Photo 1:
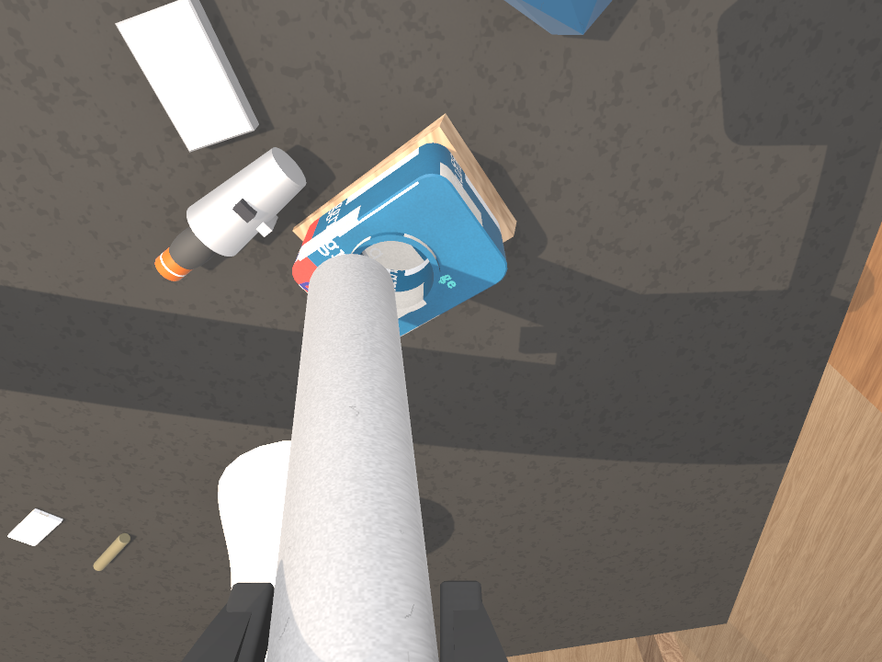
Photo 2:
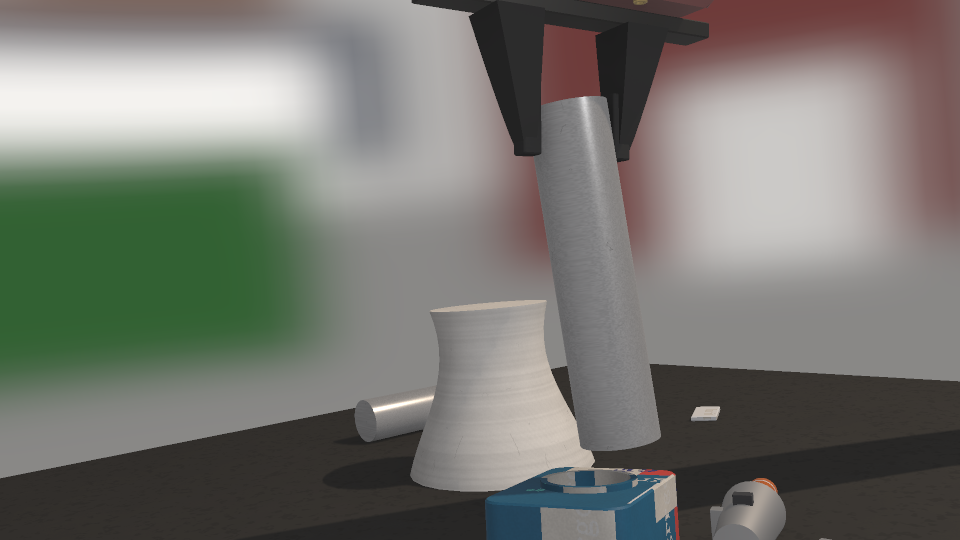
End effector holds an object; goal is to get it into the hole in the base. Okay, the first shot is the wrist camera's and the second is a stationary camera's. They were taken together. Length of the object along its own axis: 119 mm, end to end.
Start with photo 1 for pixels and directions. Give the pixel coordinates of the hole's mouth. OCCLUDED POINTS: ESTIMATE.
[393, 276]
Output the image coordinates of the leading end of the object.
[352, 290]
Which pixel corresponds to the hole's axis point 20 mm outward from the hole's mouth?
[389, 310]
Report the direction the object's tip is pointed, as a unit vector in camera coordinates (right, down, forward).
[-0.14, -0.62, 0.77]
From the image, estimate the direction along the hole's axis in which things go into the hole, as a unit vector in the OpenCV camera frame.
[0.00, -0.63, 0.78]
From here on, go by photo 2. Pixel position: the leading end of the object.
[620, 440]
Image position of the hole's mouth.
[588, 478]
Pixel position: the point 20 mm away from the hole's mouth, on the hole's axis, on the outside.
[585, 419]
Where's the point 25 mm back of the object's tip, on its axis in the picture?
[609, 370]
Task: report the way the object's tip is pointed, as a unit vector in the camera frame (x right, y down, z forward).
[0.16, 0.99, 0.00]
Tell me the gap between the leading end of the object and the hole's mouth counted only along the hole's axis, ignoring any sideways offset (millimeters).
11.7
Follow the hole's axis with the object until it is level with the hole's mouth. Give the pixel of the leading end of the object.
[622, 474]
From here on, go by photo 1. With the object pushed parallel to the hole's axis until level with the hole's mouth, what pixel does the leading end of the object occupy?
[356, 272]
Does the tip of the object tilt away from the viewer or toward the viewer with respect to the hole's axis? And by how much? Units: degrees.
2° away
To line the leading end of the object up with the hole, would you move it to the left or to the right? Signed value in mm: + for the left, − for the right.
-13.2
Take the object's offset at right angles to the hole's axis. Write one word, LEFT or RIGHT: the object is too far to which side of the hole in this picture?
LEFT
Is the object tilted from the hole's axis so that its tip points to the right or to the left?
left
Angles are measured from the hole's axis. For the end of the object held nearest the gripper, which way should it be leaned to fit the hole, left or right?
left
